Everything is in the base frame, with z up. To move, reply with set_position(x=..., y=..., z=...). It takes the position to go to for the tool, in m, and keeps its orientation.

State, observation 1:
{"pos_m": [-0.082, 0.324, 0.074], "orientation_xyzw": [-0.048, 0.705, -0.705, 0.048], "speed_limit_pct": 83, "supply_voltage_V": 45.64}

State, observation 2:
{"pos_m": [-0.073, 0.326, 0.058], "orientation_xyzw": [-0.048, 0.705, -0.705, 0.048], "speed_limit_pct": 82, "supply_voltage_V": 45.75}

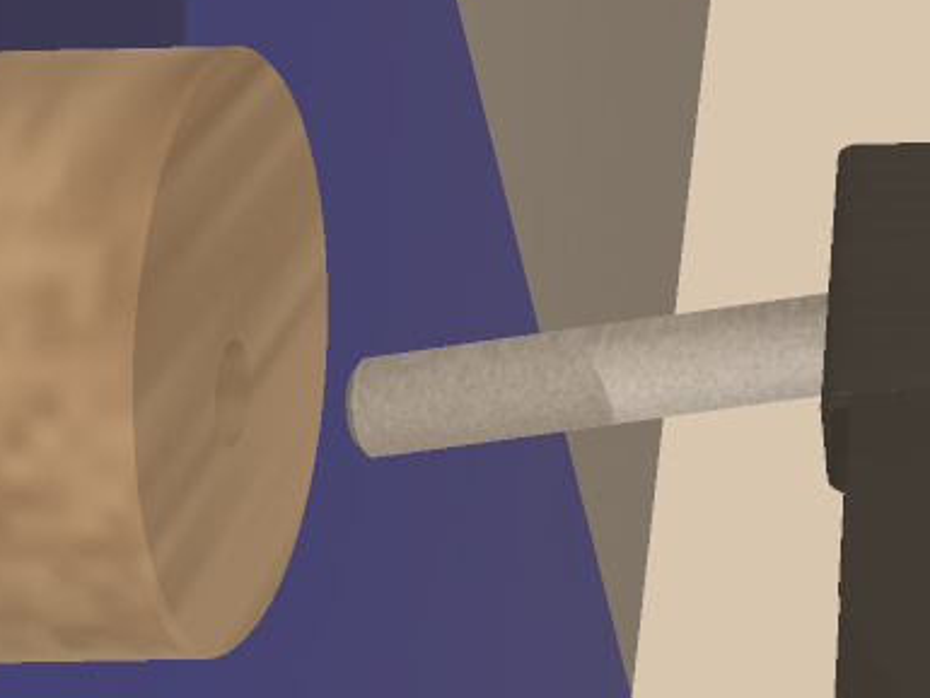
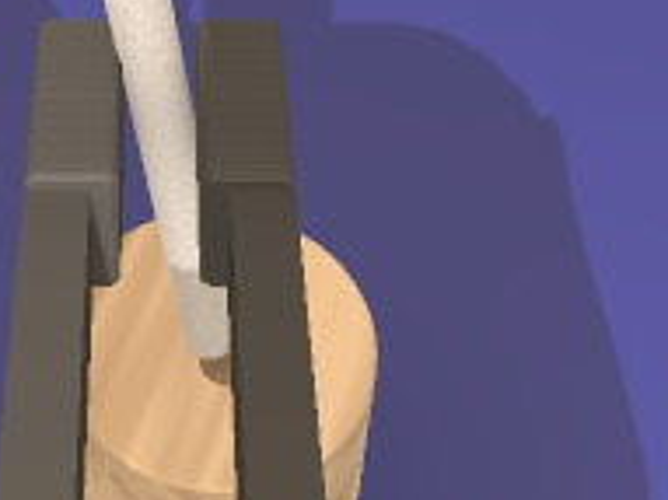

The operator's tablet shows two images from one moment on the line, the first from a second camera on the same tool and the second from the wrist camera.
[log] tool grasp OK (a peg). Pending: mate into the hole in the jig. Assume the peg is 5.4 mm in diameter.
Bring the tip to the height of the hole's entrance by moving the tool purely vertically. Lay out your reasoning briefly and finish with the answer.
Now at [-0.073, 0.326, 0.058]
Move by [0.000, 0.000, -0.008]
x: -0.073 + 0.000 = -0.073
y: 0.326 + 0.000 = 0.326
z: 0.058 - 0.008 = 0.050
Answer: set_position(x=-0.073, y=0.326, z=0.050)
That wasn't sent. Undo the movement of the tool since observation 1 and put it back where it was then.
set_position(x=-0.082, y=0.324, z=0.074)
